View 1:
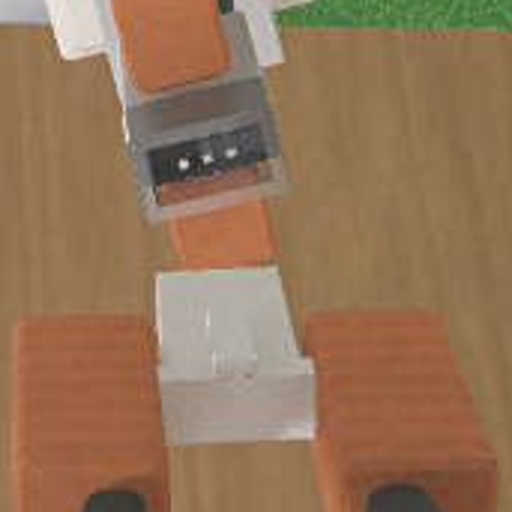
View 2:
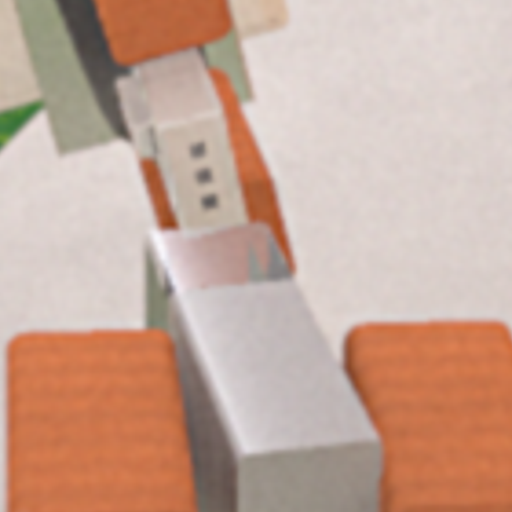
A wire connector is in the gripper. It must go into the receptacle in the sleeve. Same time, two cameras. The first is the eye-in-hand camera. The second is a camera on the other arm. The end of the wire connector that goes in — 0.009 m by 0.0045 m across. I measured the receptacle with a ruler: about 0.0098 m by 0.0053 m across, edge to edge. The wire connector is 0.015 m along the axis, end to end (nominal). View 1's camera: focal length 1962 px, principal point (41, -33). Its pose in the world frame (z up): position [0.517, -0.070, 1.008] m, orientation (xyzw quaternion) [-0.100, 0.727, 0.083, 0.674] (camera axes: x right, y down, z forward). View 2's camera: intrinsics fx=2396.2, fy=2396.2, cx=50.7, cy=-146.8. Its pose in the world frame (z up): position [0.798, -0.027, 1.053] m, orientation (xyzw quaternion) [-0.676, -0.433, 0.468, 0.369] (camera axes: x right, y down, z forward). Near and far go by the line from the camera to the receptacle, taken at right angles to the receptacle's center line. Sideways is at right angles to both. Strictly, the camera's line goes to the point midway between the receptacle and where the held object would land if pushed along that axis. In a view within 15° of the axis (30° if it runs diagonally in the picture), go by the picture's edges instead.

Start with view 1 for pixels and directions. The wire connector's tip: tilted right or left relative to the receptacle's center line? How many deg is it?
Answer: 0.2 degrees left

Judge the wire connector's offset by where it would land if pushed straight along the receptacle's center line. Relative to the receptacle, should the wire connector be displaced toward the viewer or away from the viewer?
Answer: Toward the viewer

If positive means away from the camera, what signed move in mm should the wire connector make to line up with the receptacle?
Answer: -3.5 mm

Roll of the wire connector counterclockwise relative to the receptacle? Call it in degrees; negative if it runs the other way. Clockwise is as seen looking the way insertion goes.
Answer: -11.7

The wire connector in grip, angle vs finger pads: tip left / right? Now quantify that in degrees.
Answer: 0.0 degrees

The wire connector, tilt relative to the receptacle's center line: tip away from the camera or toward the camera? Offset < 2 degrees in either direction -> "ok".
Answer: Toward

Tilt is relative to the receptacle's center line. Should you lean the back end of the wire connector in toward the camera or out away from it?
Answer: toward
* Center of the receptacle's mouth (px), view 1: (208, 166)
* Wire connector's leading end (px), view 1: (216, 294)
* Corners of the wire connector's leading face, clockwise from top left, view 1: (155, 270), (276, 264), (276, 317), (156, 323)
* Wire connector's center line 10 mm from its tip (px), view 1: (229, 366)
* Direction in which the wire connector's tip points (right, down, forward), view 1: [-0.01, -0.35, 0.94]
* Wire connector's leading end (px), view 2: (204, 176)
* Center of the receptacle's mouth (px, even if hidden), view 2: (206, 315)
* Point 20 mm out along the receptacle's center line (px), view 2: (141, 170)
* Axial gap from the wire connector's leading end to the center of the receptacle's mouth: 15.5 mm
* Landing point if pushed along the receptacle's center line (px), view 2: (259, 289)
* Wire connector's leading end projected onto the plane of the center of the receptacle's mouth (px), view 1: (201, 206)
